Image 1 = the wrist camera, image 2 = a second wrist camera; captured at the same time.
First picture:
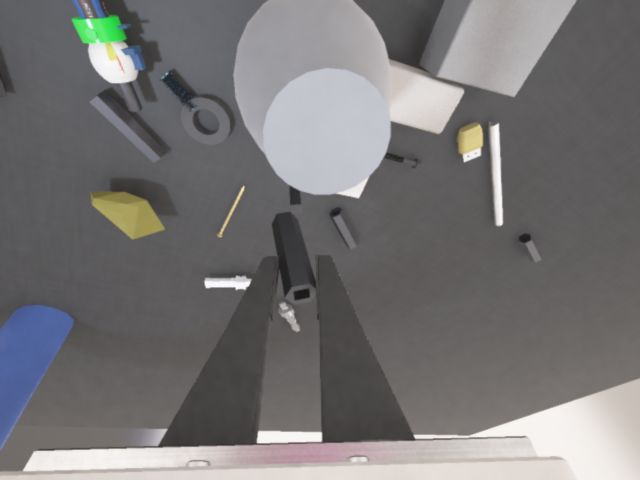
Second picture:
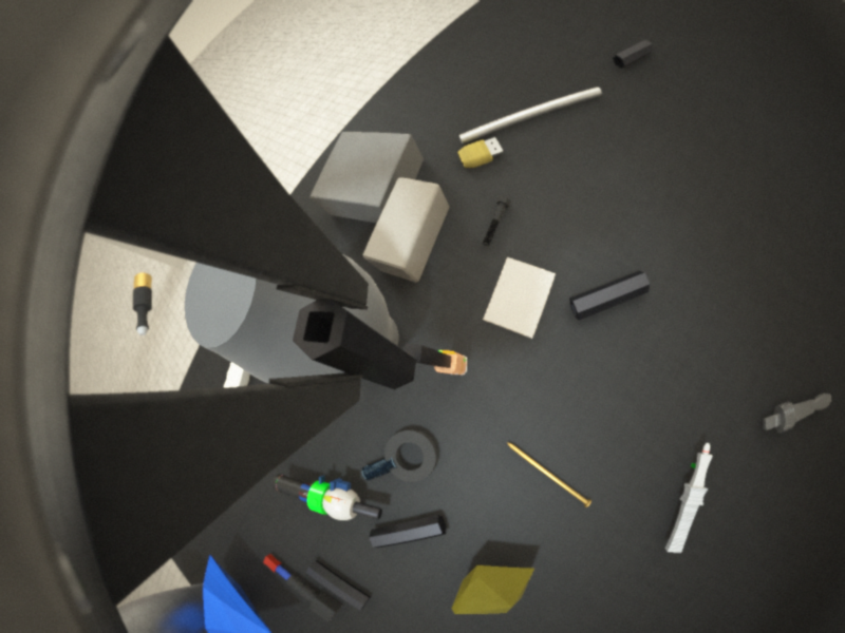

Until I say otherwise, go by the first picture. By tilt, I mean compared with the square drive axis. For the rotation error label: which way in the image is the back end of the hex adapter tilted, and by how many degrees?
Right, 7.6°

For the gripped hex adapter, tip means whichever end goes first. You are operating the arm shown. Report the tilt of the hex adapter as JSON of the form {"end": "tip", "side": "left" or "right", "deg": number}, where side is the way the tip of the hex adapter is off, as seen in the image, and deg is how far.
{"end": "tip", "side": "left", "deg": 7.6}

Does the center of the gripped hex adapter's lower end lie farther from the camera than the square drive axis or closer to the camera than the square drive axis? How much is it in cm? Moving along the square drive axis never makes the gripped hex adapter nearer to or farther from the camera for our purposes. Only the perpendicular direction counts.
Closer, 0.1 cm

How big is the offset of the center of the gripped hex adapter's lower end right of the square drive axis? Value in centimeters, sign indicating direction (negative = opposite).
-0.7

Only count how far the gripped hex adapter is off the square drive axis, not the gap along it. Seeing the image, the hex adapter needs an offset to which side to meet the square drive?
The right
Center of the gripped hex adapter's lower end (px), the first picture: (284, 221)
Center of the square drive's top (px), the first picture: (296, 209)
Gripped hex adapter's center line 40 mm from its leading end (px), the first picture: (298, 278)
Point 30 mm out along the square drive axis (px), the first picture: (298, 246)
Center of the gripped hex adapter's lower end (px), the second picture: (397, 368)
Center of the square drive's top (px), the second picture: (412, 352)
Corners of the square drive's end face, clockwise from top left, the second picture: (405, 343), (421, 344), (420, 361), (403, 360)
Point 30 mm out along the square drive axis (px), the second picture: (379, 343)
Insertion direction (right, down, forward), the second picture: [0.26, 0.16, 0.95]
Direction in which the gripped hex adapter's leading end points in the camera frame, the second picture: [0.25, 0.29, 0.92]
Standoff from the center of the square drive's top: 1.1 cm
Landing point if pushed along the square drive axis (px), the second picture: (408, 370)
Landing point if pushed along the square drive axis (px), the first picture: (284, 208)
